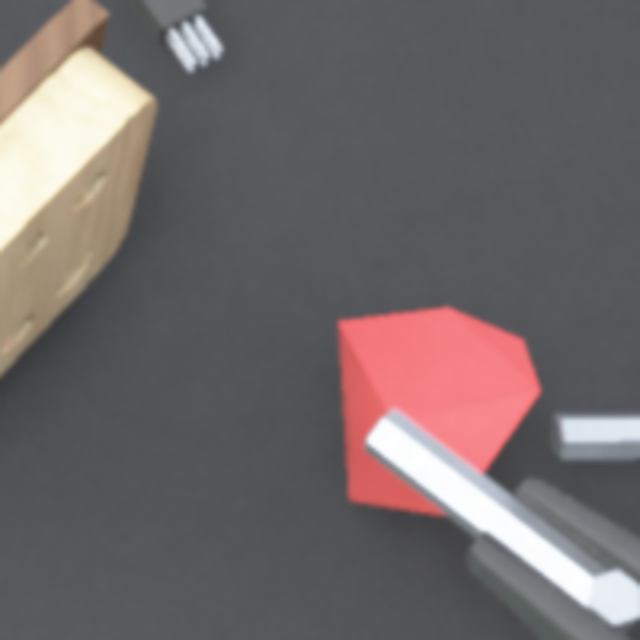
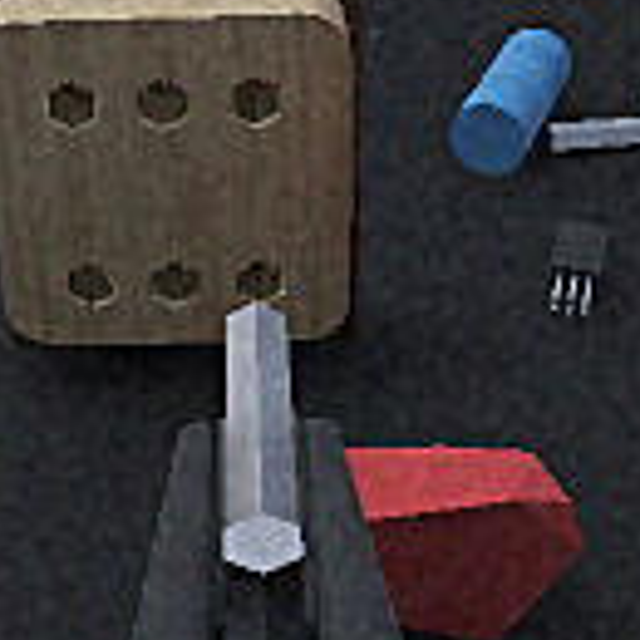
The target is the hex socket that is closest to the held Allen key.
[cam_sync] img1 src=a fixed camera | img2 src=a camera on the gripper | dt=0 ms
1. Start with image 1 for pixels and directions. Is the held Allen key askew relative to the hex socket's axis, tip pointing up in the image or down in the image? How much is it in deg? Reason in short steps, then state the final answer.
Tip at (377, 427)
30 mm back along its center line: (572, 577)
If it were straight, that would be at (568, 582)
The difference has a component of 6.2 px up in the image
At about 7.95 px/mm, that's 6.2 / 7.95 = 0.8 mm
Its tail end leans asin(0.8 / 30) = 2° that way, so its tip points down in the image
So: 2° down

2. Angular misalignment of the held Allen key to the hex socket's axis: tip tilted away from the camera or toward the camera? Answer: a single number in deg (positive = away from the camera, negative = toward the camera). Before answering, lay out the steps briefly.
If it were straight, the held Allen key would be seen about 86° from end-on
It's seen about 84° from end-on
Its tail end leans 86 - 84 = 2° toward the camera, so its tip points away from the camera
So: 2

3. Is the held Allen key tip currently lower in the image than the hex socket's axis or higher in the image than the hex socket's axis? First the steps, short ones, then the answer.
Tip at (377, 427), hex socket at (91, 189)
Gap along the axis ≈ 49.5 mm
Pushed straight in, it lands at (88, 193)
Its miss has a component of 5.3 px down in the image
Scale that way ≈ 7.27 px/mm
Offset = 5.3 / 7.27 = 0.7 mm
So: lower
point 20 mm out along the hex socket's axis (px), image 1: (204, 280)
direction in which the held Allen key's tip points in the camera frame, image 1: [-0.74, -0.57, 0.37]
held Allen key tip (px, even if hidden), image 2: (256, 328)
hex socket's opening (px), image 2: (255, 102)
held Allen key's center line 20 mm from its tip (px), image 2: (259, 452)
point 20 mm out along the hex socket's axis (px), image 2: (257, 177)
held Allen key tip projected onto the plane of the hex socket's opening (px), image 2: (251, 105)

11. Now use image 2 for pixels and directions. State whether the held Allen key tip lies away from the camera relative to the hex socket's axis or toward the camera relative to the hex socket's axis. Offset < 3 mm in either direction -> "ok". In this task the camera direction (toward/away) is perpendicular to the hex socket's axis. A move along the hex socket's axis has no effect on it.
ok
